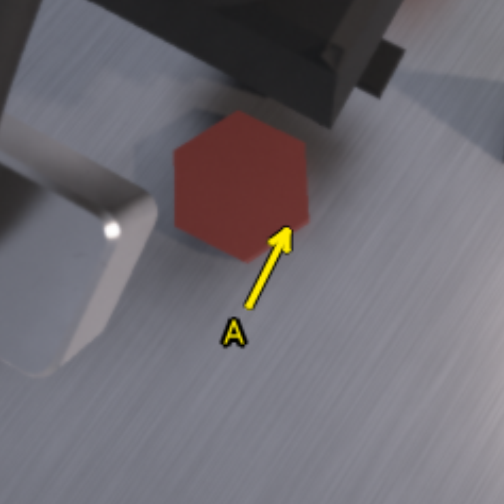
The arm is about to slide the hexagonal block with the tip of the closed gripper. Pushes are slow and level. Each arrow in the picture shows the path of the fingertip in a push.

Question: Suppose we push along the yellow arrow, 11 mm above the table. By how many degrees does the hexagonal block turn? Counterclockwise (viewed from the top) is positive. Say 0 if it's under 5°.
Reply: 19

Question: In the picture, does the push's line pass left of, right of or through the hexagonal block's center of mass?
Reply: Right of it

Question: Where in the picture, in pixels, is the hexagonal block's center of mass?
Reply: (242, 187)

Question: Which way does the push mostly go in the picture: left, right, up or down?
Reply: up
